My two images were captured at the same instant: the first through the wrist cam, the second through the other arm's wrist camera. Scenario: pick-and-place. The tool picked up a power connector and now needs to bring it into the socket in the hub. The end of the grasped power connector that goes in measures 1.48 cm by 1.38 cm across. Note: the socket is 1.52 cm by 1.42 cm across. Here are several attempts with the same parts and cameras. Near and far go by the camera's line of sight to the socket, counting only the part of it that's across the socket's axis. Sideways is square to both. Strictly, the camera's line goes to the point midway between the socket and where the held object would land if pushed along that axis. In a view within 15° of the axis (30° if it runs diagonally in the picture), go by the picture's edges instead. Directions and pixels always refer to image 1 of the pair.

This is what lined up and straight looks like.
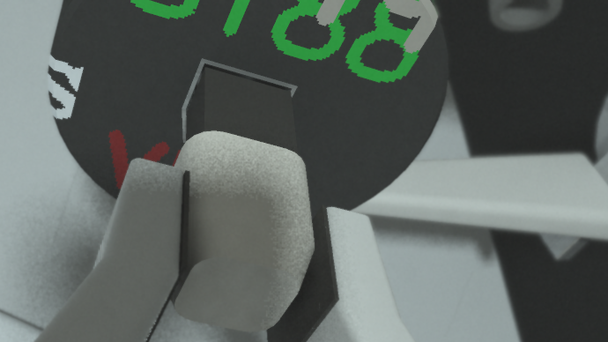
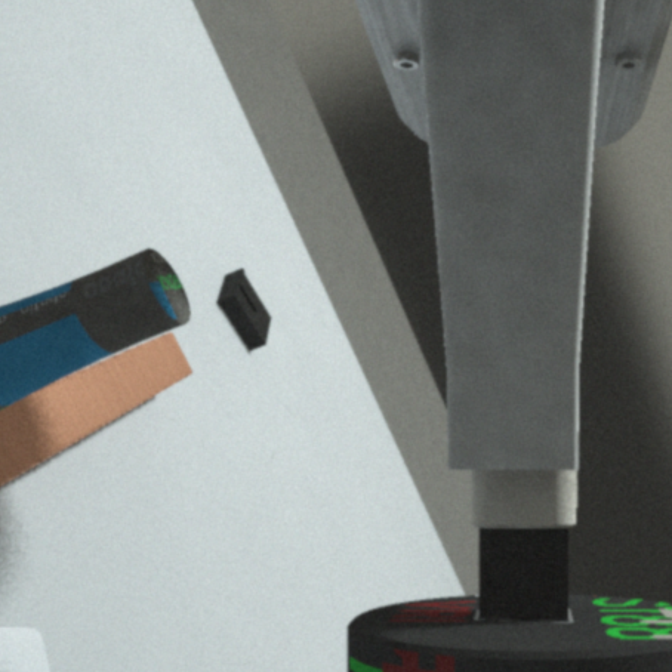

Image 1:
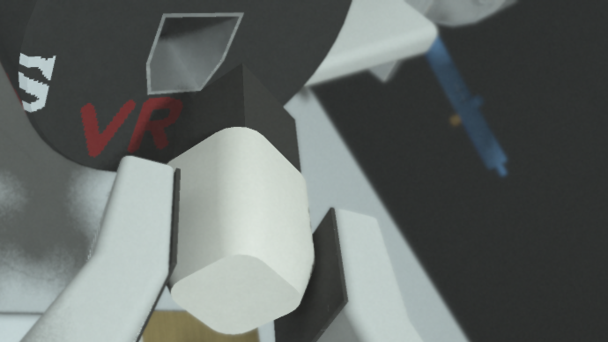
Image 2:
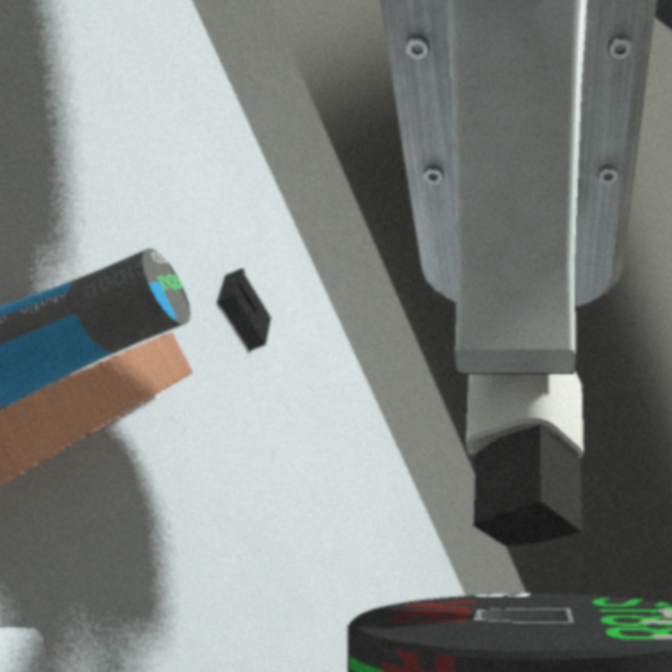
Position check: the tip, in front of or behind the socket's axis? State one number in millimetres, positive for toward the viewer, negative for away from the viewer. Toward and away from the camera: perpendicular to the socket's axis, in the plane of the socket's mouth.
0
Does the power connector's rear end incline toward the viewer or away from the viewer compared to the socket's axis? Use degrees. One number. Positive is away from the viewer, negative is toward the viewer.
-21
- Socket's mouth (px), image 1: [189, 54]
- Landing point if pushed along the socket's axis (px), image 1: [189, 53]
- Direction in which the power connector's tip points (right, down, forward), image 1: [0.00, -0.75, 0.67]
